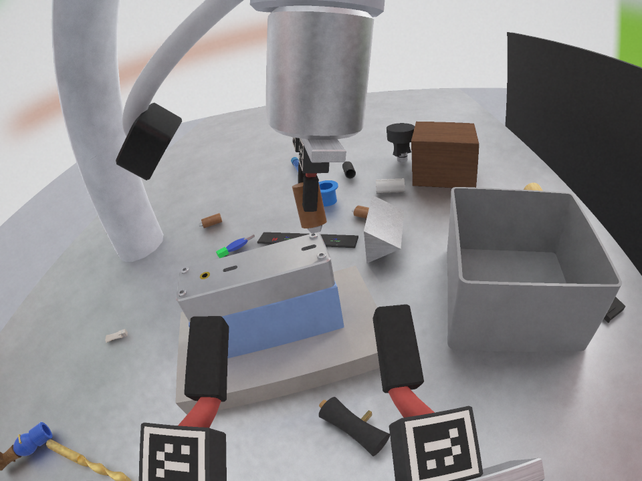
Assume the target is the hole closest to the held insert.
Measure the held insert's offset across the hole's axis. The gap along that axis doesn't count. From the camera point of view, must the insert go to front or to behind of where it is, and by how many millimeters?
To behind, 3.0 mm
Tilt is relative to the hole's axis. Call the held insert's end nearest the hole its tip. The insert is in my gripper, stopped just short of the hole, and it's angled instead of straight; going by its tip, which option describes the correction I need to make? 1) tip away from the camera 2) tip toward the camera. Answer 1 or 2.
1
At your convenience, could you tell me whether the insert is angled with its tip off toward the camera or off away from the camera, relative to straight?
Toward
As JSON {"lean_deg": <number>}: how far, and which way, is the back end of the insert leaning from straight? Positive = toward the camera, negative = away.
{"lean_deg": -13.6}
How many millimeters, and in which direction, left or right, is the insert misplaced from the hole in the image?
6.8 mm, right
